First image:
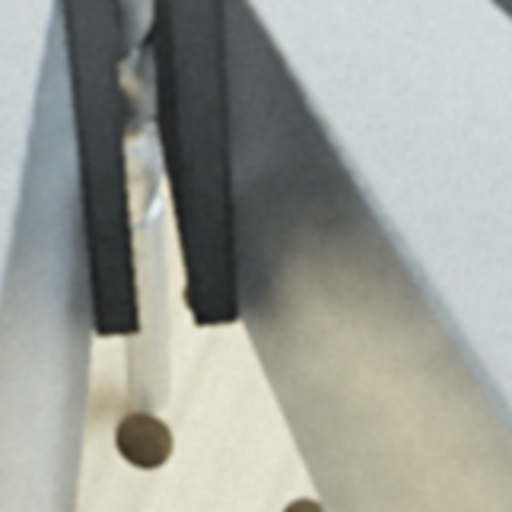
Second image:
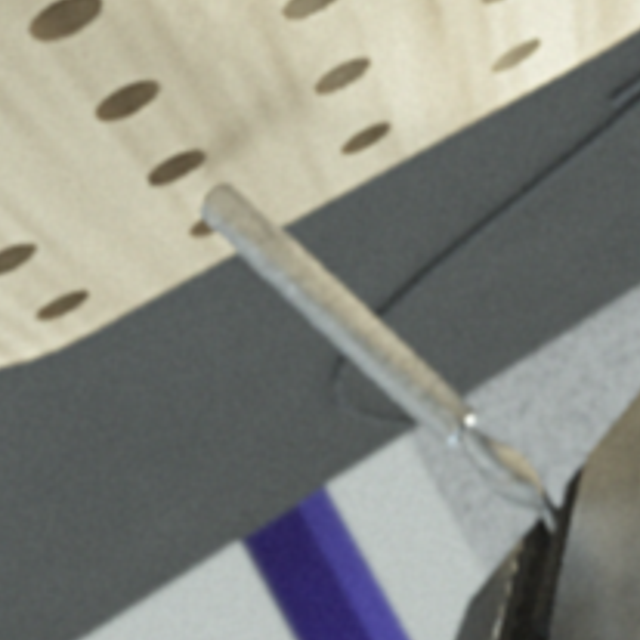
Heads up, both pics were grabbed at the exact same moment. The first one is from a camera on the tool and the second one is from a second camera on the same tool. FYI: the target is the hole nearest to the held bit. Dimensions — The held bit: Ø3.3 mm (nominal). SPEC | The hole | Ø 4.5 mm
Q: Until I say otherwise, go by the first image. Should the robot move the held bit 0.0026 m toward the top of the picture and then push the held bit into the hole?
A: Not yet. That move goes the wrong way. Swing the held bit's back end 16 deg to the right and 5 deg toward the bottom of the picture, pivoting on its leading end. Shift the held bit 0.0026 m toward the bottom of the picture. Then slide it straight in.
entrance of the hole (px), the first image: [144, 440]
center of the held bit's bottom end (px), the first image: [149, 395]
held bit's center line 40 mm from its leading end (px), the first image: [132, 61]
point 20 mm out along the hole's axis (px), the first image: [224, 326]
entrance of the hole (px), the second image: [176, 168]
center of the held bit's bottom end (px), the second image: [213, 197]
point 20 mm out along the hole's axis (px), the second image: [311, 411]
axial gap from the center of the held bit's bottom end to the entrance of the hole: 0.0023 m
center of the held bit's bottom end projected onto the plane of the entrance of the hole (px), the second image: [198, 170]
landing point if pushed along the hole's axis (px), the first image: [141, 407]
